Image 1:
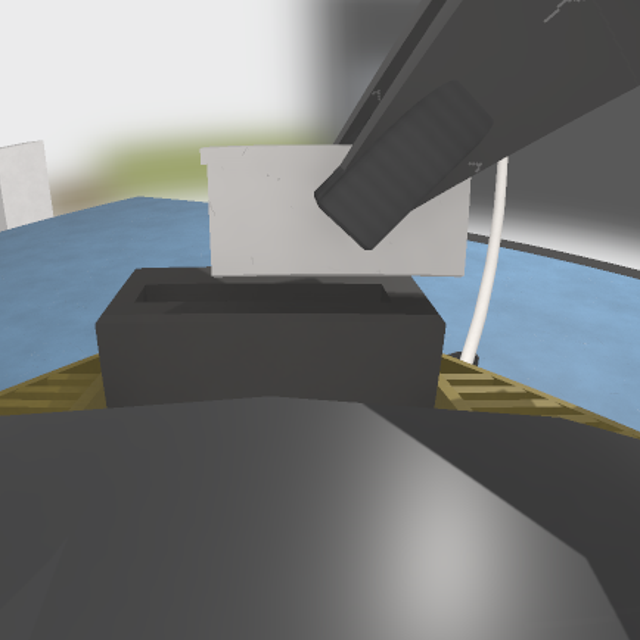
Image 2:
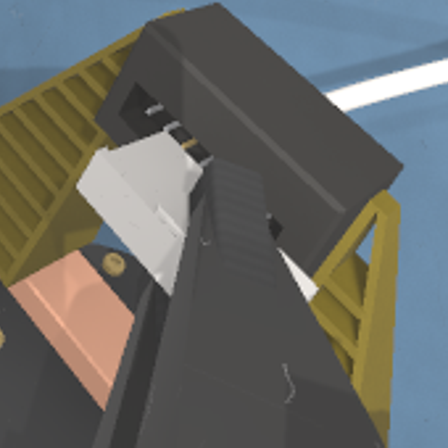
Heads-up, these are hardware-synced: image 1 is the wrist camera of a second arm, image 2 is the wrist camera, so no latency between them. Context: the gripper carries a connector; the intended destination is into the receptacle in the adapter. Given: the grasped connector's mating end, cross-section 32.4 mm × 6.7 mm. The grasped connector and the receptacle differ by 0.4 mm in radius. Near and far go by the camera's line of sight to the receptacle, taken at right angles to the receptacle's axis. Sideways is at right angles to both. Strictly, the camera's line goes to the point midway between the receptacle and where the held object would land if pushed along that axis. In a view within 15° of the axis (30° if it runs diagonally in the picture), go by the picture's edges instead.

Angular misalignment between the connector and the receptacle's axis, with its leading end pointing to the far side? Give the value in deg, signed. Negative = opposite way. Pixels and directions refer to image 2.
2
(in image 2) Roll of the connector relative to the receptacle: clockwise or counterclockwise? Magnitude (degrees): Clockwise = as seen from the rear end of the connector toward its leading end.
0°
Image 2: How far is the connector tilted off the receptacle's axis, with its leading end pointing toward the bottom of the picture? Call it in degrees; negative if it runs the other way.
2
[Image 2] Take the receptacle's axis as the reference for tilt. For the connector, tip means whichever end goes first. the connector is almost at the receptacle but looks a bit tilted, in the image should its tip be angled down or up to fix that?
its tip should be angled up.
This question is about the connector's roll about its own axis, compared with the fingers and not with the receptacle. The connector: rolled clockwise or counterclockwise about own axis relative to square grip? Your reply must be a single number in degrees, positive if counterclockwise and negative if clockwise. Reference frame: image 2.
0
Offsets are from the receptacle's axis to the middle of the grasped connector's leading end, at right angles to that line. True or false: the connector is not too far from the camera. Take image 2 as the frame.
True
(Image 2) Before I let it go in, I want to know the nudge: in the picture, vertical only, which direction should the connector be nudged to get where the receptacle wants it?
Up
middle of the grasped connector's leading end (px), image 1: (338, 269)
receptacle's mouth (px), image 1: (263, 291)
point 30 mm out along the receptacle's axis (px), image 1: (262, 61)
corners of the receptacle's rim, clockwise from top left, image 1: (145, 284), (381, 284), (392, 302), (134, 302)
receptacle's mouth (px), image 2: (195, 167)
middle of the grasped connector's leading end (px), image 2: (228, 220)
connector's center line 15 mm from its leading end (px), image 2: (170, 253)
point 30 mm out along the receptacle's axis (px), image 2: (64, 236)
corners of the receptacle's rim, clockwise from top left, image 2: (136, 80), (283, 227), (260, 262), (117, 114)
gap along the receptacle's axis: 3.2 mm
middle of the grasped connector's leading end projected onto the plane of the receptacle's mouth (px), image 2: (239, 213)
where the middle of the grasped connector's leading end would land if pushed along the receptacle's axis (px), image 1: (337, 292)
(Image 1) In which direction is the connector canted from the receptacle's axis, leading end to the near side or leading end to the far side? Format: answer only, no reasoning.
near side
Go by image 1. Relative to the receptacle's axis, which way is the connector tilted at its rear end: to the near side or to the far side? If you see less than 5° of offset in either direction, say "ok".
ok
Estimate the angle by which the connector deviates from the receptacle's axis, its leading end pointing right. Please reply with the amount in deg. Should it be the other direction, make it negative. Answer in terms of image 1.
1
